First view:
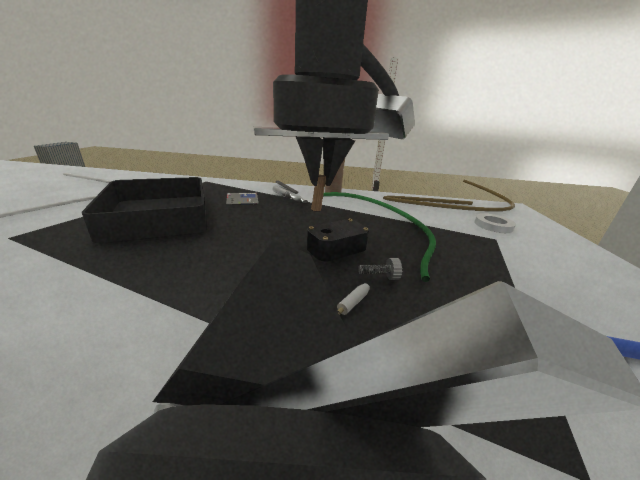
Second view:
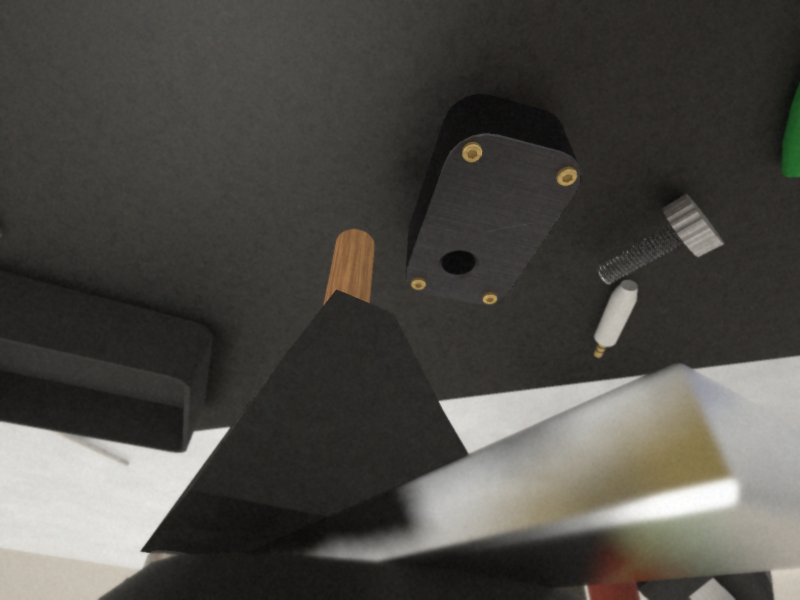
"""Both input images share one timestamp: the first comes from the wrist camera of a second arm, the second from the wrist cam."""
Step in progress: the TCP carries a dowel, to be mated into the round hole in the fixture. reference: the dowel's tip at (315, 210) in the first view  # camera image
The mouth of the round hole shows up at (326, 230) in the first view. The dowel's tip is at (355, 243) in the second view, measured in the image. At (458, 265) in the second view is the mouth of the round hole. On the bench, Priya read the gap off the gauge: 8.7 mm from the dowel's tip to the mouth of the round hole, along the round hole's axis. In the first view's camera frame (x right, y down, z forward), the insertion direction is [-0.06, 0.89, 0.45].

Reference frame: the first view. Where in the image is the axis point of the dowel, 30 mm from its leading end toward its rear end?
(320, 183)
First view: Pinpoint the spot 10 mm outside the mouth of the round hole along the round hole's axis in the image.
(327, 221)
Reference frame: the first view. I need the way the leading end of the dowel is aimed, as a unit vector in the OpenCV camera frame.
[-0.15, 0.90, 0.42]
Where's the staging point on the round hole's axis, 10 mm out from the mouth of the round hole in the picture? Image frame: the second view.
(459, 288)
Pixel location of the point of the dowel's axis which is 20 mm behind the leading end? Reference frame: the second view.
(348, 292)
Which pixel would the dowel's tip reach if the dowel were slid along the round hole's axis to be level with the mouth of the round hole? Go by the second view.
(359, 223)
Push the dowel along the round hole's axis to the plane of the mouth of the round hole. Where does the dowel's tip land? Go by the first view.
(315, 217)
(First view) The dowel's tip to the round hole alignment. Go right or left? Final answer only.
Right
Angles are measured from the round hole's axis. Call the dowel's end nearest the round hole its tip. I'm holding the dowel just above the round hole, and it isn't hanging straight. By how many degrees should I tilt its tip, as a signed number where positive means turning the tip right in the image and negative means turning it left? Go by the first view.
5°
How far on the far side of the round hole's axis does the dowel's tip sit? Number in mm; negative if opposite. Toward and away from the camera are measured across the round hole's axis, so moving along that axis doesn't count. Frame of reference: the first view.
32.5
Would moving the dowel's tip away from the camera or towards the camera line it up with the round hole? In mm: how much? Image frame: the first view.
Towards, 32.5 mm
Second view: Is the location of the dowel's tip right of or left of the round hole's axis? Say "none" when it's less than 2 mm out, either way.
Left
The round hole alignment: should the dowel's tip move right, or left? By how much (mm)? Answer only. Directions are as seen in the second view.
Right, 31.4 mm
